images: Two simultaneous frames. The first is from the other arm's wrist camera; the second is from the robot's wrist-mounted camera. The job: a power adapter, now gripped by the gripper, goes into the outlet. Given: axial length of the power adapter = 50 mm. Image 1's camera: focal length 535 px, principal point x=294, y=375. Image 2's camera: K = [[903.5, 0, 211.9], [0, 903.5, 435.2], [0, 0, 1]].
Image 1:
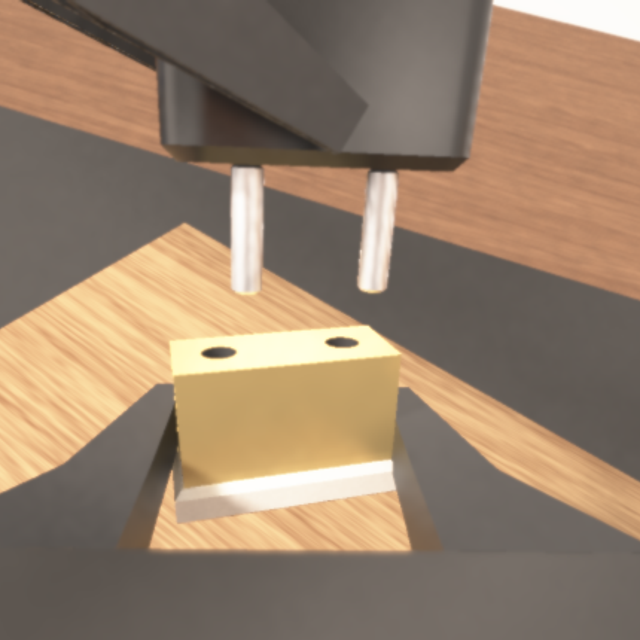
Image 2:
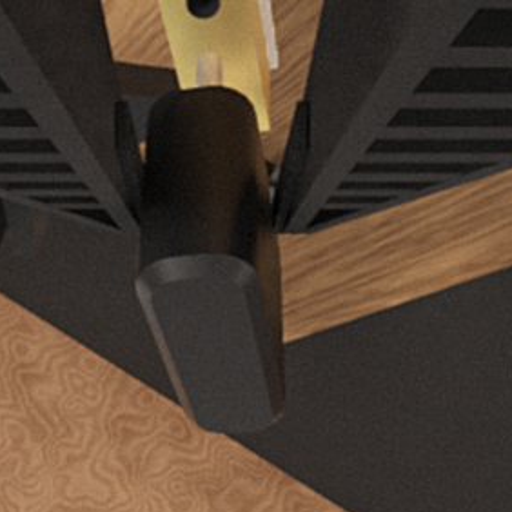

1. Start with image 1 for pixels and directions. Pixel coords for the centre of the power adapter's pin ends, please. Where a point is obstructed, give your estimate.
x=311, y=290
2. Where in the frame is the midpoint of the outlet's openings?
x=282, y=347
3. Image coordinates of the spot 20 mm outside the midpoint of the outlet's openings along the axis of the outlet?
x=281, y=209
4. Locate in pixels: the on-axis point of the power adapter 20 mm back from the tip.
x=318, y=142
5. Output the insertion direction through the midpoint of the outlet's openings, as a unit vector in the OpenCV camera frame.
[0.00, 0.92, 0.40]
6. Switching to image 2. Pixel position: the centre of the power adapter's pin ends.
x=220, y=111
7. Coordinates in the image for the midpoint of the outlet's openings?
x=214, y=56
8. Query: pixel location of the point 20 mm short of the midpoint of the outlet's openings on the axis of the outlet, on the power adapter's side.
x=211, y=138
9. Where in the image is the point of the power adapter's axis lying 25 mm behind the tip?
x=219, y=226
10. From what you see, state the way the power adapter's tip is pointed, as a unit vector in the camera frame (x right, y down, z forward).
[0.01, -0.87, 0.50]
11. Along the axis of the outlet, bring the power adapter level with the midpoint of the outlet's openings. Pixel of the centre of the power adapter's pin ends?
x=221, y=79
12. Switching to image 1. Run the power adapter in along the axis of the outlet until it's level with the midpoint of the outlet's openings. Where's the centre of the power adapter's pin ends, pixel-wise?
x=310, y=344
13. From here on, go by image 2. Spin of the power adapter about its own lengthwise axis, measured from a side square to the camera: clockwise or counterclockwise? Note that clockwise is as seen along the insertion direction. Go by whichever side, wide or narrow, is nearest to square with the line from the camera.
Counterclockwise
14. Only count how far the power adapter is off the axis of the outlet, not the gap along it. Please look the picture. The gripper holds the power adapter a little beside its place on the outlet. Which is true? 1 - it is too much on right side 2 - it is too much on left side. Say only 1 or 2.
1
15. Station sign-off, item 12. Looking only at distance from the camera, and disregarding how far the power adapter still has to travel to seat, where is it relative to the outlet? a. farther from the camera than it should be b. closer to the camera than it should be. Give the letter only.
a
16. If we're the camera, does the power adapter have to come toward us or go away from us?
toward us
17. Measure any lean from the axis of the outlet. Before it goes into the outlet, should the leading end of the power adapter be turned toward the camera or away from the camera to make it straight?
away
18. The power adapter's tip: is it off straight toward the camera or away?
Toward, by 2°.
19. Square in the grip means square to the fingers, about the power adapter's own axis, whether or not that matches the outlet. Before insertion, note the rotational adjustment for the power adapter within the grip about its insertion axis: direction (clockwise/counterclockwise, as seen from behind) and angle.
Clockwise, 10°
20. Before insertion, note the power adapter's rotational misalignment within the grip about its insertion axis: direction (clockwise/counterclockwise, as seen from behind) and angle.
Counterclockwise, 10°
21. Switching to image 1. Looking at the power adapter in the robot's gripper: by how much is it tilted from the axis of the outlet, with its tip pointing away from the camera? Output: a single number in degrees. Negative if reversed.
-1
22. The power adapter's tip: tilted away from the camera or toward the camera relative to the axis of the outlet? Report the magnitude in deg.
1° toward
